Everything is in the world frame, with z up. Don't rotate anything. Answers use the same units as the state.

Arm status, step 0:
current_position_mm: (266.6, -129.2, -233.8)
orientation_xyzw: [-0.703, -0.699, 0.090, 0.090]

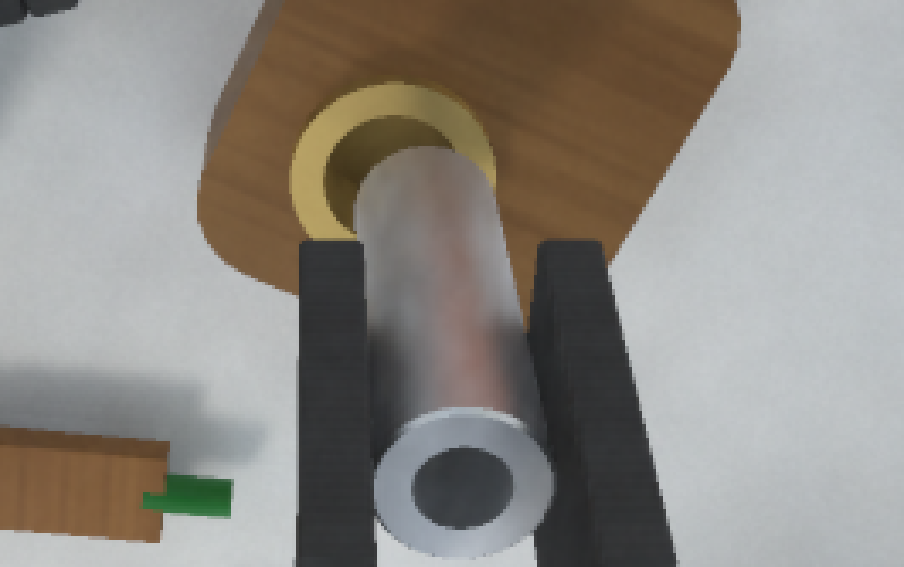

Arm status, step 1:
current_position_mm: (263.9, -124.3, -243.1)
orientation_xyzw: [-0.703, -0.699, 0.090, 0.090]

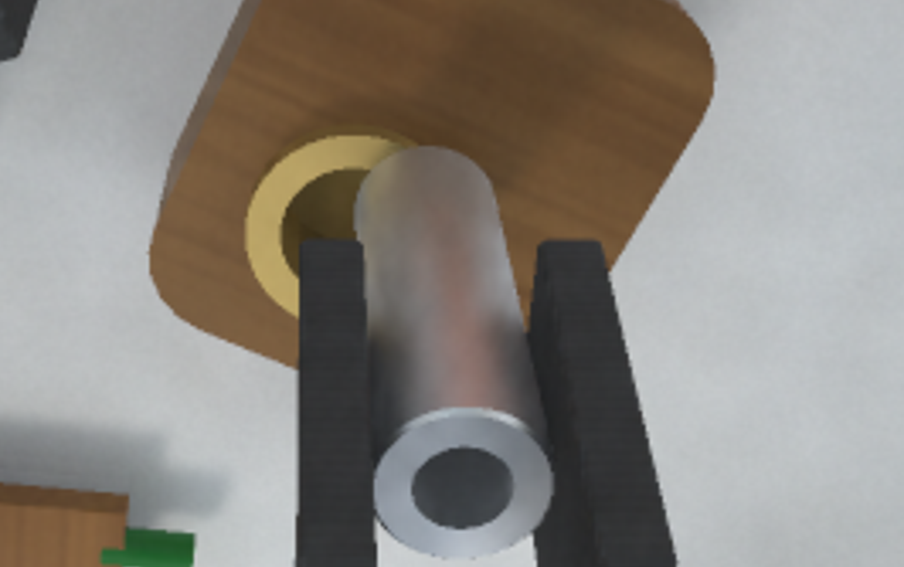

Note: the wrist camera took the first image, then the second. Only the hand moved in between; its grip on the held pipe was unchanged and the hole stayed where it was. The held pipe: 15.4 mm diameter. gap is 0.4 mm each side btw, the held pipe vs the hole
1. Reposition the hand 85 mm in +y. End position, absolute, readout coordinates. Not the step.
(263.9, -39.3, -243.1)
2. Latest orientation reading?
[-0.703, -0.699, 0.090, 0.090]
